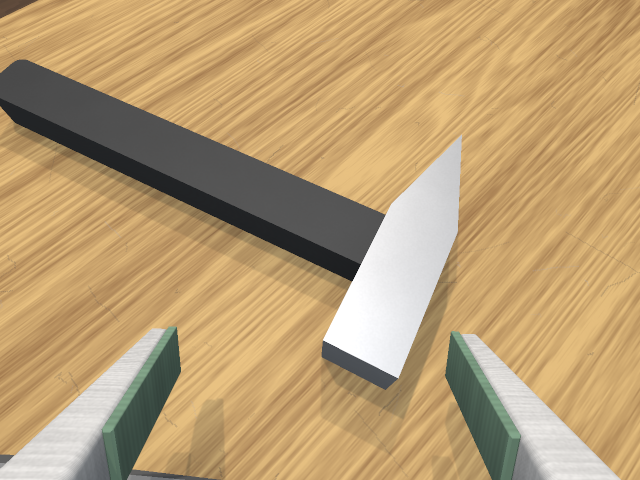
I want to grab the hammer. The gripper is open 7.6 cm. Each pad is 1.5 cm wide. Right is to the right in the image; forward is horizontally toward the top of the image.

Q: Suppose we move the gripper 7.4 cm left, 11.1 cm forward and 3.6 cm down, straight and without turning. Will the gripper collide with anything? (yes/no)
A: yes
